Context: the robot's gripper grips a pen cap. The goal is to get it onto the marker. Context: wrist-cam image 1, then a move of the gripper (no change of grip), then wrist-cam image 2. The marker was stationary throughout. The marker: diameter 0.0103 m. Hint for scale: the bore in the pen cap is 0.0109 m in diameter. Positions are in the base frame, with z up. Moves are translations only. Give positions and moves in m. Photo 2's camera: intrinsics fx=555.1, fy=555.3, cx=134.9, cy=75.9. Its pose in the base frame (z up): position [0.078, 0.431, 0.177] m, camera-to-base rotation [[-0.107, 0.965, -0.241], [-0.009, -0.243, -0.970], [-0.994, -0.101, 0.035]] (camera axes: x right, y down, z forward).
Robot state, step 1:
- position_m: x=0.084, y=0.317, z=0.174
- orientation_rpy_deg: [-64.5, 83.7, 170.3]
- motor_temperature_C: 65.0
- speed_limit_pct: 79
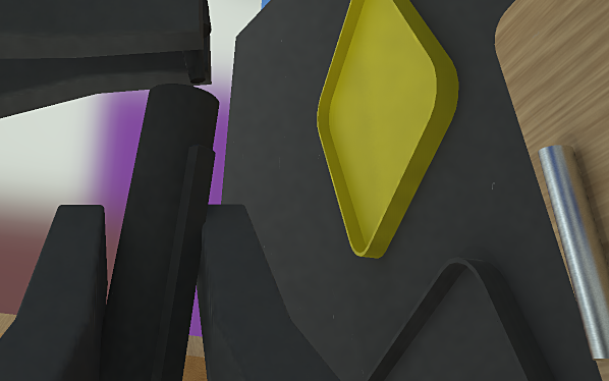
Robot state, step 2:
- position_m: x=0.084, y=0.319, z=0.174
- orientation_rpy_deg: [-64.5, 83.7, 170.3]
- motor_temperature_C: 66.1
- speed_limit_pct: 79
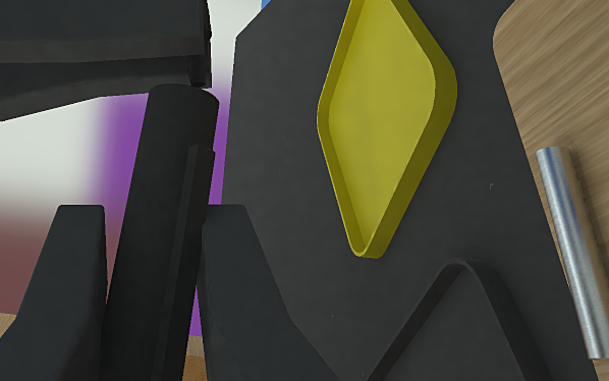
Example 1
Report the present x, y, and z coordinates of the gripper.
x=0.084, y=0.319, z=0.174
